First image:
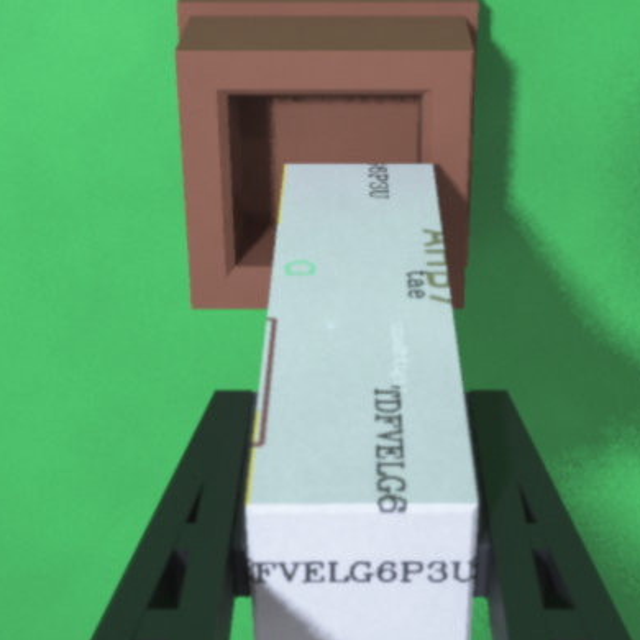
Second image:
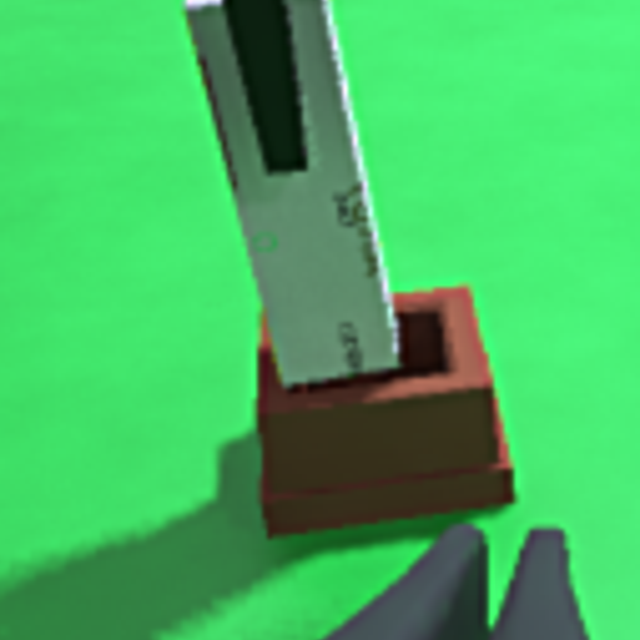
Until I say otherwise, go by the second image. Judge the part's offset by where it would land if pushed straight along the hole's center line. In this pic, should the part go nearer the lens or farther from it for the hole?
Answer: Farther
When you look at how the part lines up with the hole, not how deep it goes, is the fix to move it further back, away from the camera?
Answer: Yes
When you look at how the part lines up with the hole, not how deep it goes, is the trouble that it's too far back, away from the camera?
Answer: No
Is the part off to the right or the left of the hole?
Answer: It's off to the left.
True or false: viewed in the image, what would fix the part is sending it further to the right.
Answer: True
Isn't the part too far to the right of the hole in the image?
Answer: No
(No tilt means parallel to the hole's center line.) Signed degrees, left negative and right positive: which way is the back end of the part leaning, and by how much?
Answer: -3°
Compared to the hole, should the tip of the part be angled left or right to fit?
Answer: Left.
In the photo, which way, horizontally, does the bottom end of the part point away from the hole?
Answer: Right
